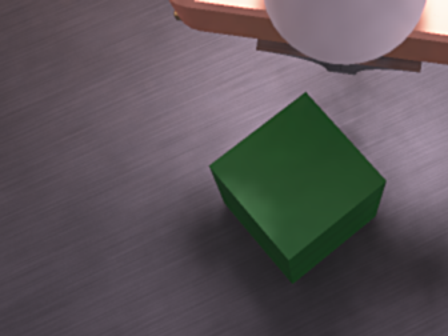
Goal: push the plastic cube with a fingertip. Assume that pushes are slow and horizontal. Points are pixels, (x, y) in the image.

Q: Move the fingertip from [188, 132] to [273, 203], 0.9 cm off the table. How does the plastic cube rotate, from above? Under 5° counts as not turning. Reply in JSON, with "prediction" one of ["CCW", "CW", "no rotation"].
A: {"prediction": "CCW"}
